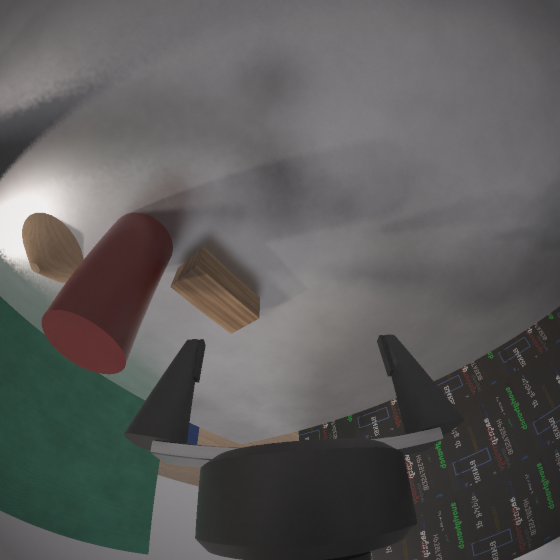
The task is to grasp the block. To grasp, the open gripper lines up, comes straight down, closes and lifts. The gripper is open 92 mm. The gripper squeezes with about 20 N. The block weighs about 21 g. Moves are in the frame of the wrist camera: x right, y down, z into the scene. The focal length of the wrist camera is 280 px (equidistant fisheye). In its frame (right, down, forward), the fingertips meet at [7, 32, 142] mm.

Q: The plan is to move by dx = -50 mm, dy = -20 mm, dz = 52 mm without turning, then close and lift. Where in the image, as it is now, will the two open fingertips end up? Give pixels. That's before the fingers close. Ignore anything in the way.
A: [158, 296] and [283, 295]

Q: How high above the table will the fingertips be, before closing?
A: 13 mm

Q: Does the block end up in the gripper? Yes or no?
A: Yes

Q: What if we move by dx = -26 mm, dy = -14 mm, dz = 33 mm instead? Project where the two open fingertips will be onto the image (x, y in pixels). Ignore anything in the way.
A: [179, 307] and [322, 306]

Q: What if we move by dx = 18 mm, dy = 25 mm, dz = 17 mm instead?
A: [244, 377] and [393, 369]
